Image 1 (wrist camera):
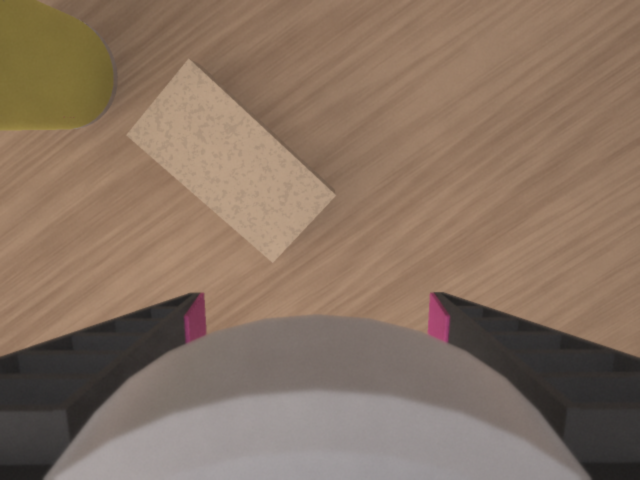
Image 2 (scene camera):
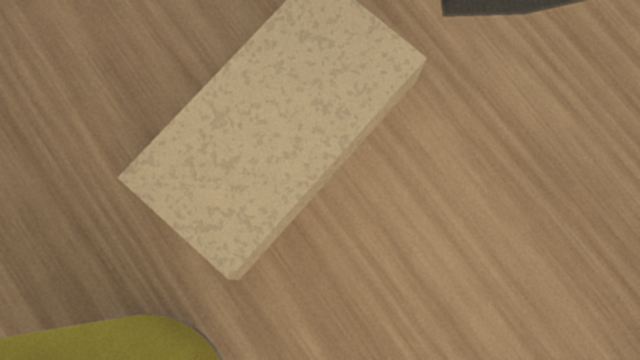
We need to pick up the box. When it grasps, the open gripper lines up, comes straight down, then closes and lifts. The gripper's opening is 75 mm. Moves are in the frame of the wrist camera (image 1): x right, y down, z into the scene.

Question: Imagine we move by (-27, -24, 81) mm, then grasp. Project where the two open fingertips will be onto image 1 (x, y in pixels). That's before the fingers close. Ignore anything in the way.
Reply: (190, 241) and (338, 241)

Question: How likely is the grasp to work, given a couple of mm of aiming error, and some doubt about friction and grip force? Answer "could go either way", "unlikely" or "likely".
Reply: unlikely
